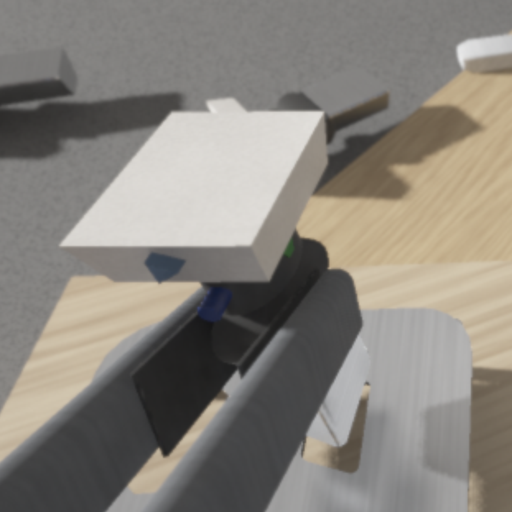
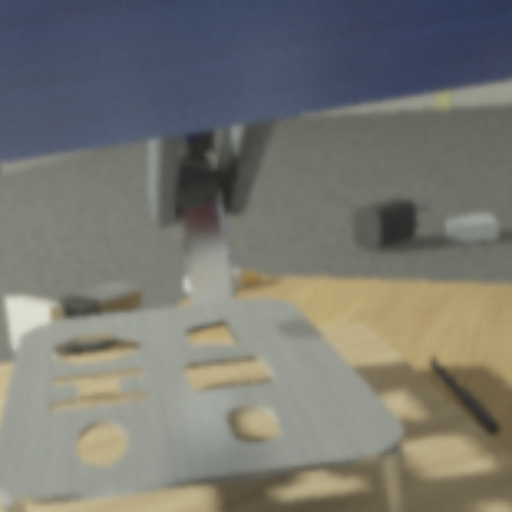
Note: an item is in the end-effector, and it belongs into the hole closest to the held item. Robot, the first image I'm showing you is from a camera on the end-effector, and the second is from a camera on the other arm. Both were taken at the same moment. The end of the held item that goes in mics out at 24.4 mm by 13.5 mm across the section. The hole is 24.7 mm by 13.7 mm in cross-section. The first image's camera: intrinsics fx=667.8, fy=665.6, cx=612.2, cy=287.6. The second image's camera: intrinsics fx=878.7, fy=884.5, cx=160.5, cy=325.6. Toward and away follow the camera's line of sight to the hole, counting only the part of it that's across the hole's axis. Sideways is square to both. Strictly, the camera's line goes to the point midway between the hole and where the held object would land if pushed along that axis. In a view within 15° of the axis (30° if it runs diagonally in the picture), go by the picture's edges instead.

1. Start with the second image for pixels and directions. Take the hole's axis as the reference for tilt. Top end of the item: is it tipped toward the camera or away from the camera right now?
away
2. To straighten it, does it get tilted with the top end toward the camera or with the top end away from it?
Top toward
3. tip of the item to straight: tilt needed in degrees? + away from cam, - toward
+5°
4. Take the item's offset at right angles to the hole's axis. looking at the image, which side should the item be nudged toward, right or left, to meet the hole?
left
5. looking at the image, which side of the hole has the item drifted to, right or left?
right
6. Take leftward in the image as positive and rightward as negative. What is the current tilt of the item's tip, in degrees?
-4°
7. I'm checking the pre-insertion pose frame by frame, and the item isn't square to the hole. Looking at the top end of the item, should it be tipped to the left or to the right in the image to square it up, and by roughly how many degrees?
To the right, about 4°
